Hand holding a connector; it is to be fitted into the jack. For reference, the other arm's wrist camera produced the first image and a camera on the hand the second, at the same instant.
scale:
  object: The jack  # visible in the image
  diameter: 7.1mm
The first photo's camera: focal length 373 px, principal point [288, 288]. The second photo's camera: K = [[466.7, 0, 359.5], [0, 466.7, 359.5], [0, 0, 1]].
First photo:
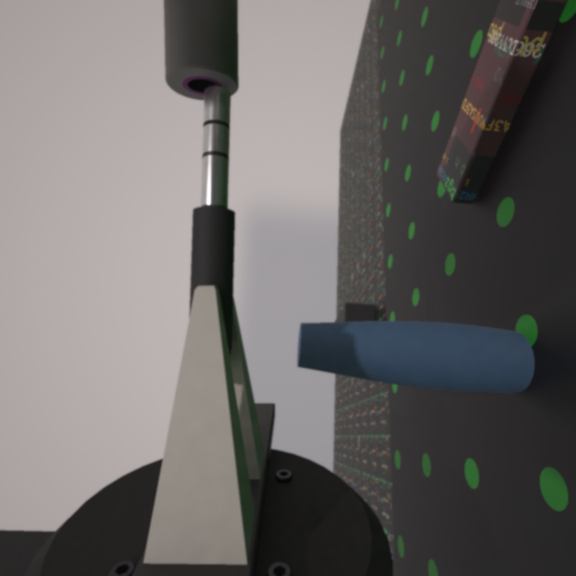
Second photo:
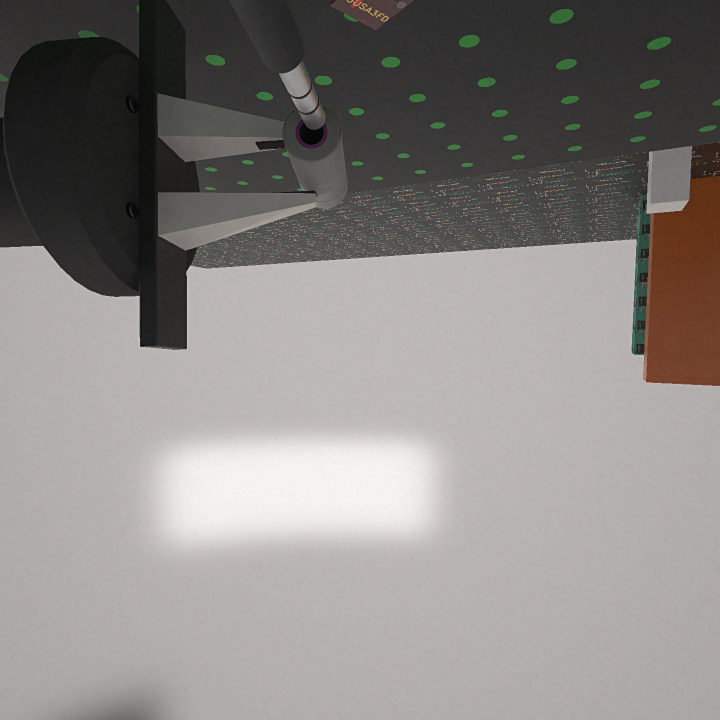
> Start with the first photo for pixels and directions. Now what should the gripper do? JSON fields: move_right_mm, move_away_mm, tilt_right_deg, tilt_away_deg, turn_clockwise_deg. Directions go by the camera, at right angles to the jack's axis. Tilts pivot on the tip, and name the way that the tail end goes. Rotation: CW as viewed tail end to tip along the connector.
{"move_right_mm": -3.5, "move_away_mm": -0.6, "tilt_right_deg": 2, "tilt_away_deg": 7, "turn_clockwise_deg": 0}

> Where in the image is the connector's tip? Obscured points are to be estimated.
[217, 90]

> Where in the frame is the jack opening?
[202, 85]

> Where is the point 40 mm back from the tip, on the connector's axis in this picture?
[213, 253]

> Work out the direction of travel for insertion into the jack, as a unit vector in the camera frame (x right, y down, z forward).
[0.00, -1.00, -0.06]

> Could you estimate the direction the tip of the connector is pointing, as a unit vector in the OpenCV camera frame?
[0.02, -1.00, 0.06]

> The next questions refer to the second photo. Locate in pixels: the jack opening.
[311, 132]

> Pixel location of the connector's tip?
[315, 120]

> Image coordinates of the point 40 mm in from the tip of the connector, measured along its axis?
[267, 18]

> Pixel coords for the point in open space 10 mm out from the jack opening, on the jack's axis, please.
[306, 113]

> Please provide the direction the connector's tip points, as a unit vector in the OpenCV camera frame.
[0.15, 0.01, 0.99]

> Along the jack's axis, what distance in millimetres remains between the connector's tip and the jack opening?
0 mm

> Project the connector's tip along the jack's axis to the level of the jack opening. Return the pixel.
[315, 121]

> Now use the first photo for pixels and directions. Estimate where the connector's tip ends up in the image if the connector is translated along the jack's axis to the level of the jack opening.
[217, 88]
